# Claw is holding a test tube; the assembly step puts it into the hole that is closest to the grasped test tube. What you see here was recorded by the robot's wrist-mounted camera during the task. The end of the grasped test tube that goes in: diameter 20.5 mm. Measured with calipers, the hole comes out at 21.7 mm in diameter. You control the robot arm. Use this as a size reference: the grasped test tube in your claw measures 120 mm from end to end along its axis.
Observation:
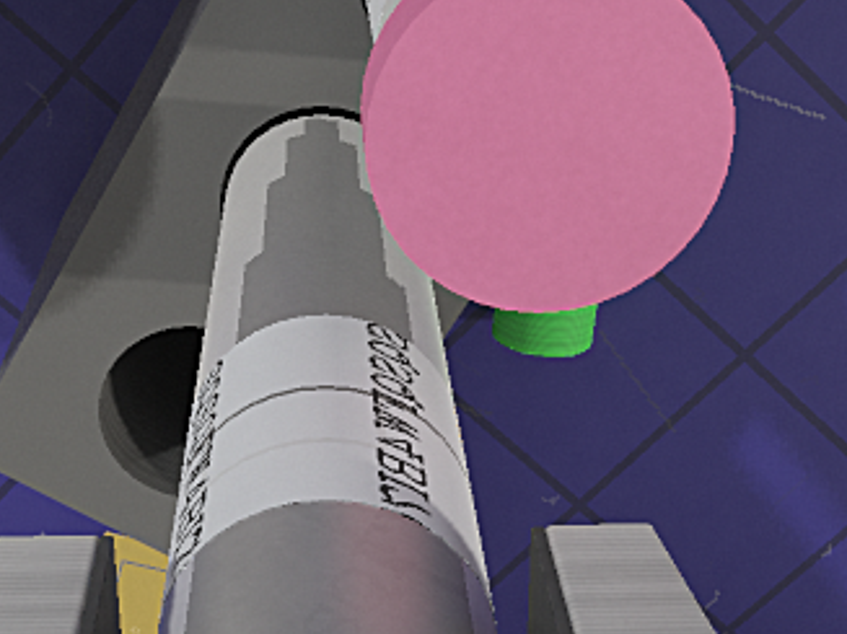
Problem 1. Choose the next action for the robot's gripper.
It's lined up and straight, so slide it straight in.
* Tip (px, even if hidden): (320, 205)
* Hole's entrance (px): (319, 204)
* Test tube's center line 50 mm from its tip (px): (323, 391)
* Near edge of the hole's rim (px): (316, 106)
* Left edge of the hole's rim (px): (220, 208)
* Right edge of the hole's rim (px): (419, 200)
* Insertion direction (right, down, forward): [0.02, -0.41, 0.91]
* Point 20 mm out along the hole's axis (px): (321, 265)
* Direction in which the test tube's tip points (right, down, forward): [0.03, -0.41, 0.91]
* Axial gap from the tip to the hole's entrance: 1 mm
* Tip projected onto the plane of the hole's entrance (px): (320, 202)
